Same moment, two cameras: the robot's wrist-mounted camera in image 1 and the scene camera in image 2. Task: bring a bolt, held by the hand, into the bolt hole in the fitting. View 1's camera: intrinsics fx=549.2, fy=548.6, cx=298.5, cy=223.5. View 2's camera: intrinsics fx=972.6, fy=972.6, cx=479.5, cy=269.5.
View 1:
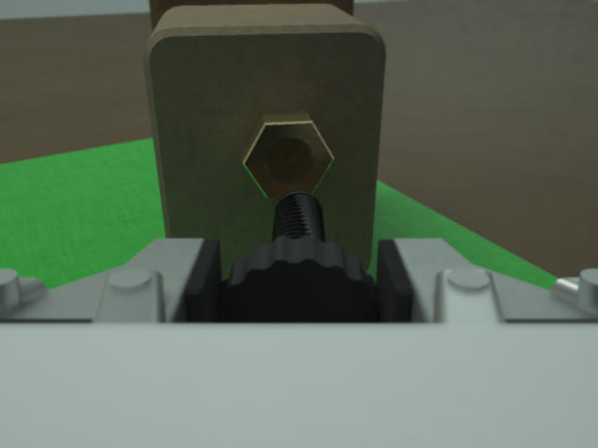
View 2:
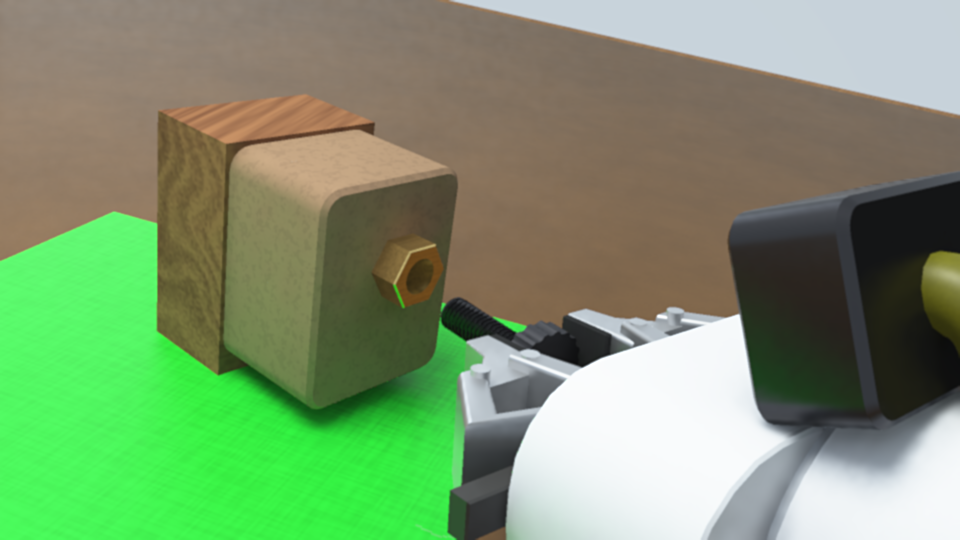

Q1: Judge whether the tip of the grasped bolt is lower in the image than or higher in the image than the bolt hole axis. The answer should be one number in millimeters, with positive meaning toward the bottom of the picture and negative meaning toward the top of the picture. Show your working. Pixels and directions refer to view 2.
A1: Leading end at (453, 312), bolt hole at (420, 276)
Gap along the axis ≈ 14.1 mm
Pushed straight in, it lands at (418, 293)
Its miss has a component of 15.8 px toward the bottom of the picture
Scale that way ≈ 3.46 px/mm
Offset = 15.8 / 3.46 = 4.6 mm
So: 4.6
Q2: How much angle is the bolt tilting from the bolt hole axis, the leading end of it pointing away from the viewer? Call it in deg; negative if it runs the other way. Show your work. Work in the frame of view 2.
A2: Leading end at (453, 312)
10 mm back along its center line: (475, 327)
If it were straight, that would be at (479, 326)
The difference has a component of 2.5 px toward the viewer
At about 2.0 px/mm, that's 2.5 / 2.0 = 1.2 mm
Its rear end leans asin(1.2 / 10) = 7° that way, so its leading end points away from the viewer
So: 7
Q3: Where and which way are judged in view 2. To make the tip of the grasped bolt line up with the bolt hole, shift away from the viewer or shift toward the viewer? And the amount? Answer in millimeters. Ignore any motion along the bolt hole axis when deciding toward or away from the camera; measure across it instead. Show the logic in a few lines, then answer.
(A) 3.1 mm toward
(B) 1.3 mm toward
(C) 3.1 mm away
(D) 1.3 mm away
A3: View 2: leading end at (453, 312), bolt hole at (420, 276)
View 1: leading end at (298, 211), bolt hole at (289, 161)
Let g be the gap along the axis, d the offset away from view 2's camera, and s the offset downward in view 2
s ≈ 4.6 mm
In view 2 it looks 12.9 mm out along the axis: 0.79 g + 0.61 d - 0.01 s = 12.9
In view 1 it looks -1.5 mm across the axis (right is positive): 0.65 d - 0.76 s = -1.5
Solving: g = 14.0 mm, d = 3.1 mm
So: A
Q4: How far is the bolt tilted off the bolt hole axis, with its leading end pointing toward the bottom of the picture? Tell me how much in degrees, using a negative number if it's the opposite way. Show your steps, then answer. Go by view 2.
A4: Leading end at (453, 312)
10 mm back along its center line: (475, 327)
If it were straight, that would be at (479, 326)
The difference has a component of 2.4 px toward the bottom of the picture
At about 3.63 px/mm, that's 2.4 / 3.63 = 0.7 mm
Its rear end leans asin(0.7 / 10) = 4° that way, so its leading end points toward the top of the picture
So: -4
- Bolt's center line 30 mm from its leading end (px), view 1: (298, 296)
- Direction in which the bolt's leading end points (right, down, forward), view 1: [0.00, -0.46, 0.89]
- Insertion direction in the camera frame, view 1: [-0.14, -0.46, 0.87]
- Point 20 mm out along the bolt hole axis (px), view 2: (470, 303)
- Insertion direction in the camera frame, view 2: [-0.74, -0.36, 0.57]
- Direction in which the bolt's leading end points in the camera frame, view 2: [-0.64, -0.38, 0.67]
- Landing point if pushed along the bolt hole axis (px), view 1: (289, 184)
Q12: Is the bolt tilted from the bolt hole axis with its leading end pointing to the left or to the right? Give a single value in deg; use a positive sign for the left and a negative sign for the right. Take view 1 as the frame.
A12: -8
